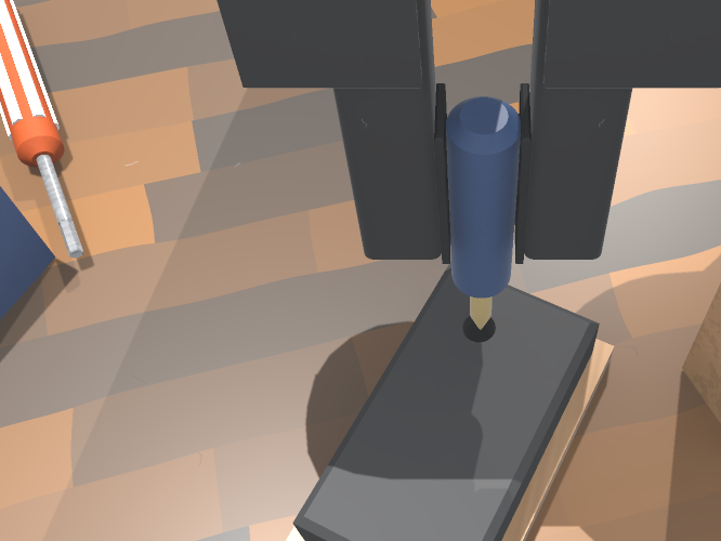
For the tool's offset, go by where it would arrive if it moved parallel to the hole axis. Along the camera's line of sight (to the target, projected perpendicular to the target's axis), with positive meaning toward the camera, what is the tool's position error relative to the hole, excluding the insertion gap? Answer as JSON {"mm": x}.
{"mm": 1}
